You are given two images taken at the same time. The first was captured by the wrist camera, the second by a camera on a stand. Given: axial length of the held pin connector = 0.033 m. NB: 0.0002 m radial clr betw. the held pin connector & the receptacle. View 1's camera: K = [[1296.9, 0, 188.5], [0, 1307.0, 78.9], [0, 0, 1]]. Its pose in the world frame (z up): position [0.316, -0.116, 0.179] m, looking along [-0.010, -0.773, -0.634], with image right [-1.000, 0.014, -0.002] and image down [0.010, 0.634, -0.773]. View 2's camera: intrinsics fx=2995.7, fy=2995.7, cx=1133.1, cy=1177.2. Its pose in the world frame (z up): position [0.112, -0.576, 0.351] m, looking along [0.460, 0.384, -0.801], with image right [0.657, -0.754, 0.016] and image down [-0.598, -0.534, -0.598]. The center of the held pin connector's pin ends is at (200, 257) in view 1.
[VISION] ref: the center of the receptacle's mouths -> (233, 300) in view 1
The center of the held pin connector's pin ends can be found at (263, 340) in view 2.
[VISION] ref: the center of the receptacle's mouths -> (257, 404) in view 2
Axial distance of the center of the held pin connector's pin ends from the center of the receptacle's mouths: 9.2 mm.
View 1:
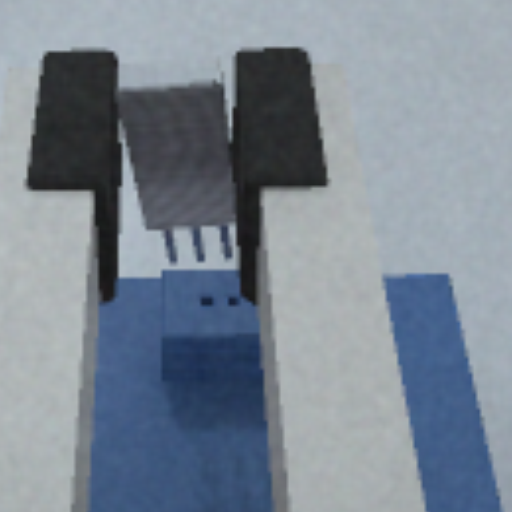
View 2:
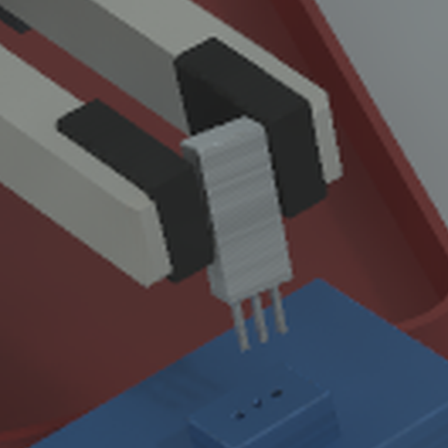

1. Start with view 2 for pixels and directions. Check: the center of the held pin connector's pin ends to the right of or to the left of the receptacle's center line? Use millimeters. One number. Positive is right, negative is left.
3.4

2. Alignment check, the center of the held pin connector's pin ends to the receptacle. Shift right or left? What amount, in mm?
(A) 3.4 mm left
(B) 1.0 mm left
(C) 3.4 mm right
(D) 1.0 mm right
A

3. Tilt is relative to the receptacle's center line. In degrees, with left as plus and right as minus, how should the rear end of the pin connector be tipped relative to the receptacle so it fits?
+3°

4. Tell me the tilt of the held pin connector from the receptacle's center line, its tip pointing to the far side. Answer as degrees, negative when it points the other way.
-8

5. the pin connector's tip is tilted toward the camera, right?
yes

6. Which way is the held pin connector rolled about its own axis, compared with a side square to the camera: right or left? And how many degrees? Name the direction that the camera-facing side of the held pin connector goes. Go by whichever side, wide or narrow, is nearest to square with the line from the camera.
31° right

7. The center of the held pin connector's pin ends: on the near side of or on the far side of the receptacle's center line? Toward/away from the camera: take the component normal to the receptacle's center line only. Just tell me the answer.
far side

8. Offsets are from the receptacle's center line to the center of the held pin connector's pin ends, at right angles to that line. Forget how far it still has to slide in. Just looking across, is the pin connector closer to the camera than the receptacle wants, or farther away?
farther away

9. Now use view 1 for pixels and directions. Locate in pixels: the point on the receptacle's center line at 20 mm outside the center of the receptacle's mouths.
(236, 191)

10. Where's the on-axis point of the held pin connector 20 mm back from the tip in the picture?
(181, 153)

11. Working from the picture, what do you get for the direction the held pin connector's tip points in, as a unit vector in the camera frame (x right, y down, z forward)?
[0.12, 0.70, 0.70]

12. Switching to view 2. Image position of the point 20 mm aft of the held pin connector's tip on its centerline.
(239, 218)

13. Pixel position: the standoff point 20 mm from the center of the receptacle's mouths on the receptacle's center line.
(228, 296)

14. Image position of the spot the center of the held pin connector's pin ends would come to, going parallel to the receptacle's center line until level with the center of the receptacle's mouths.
(276, 388)

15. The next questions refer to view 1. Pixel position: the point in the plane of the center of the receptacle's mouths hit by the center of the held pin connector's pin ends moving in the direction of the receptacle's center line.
(200, 306)

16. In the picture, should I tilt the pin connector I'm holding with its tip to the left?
Yes

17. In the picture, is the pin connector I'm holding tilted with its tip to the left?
No
